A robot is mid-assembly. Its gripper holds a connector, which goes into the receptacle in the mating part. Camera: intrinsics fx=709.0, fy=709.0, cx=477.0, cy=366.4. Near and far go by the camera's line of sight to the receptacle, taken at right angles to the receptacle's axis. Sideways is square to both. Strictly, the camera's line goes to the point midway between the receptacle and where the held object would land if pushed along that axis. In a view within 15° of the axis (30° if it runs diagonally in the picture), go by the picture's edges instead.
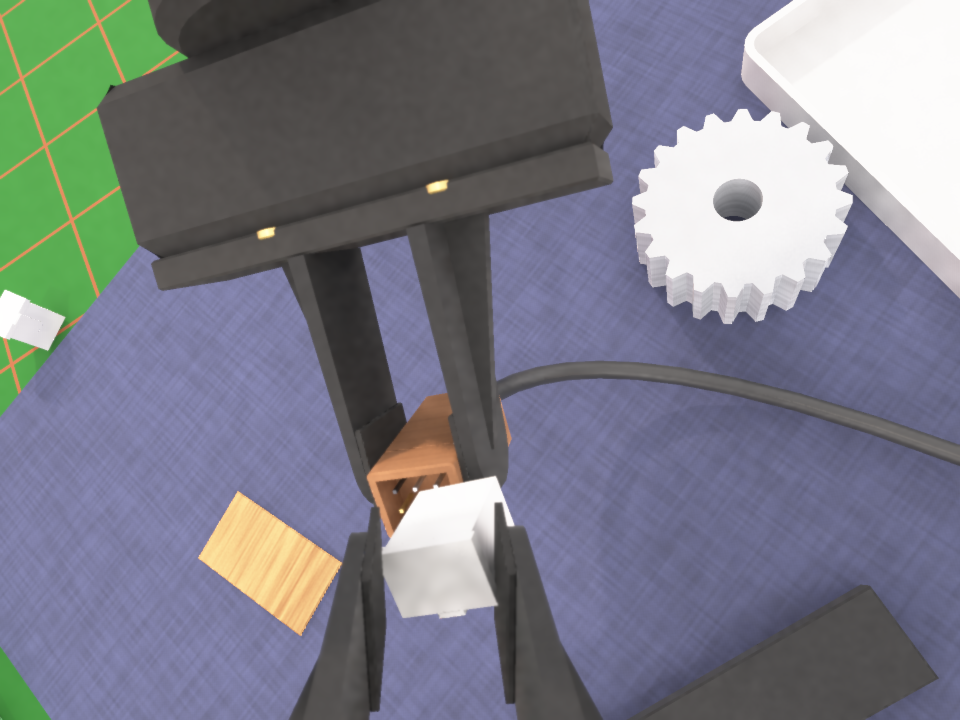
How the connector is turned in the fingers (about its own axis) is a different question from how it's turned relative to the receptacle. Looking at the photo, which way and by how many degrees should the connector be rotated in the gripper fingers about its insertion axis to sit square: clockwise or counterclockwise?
clockwise, 20°
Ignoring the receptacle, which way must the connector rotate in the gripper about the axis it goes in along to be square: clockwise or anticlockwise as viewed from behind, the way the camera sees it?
clockwise
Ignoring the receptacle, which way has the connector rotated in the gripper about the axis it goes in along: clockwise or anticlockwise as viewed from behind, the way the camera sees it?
anticlockwise
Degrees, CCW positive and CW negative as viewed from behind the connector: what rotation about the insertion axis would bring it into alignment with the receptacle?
-5°
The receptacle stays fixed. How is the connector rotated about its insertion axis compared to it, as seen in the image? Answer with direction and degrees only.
counterclockwise 5 degrees
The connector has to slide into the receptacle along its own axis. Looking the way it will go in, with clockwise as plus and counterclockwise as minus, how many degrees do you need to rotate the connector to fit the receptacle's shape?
+5°
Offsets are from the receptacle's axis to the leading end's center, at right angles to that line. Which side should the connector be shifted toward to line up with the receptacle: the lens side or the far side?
the far side
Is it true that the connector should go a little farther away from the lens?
Yes
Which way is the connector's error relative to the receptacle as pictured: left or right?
Right
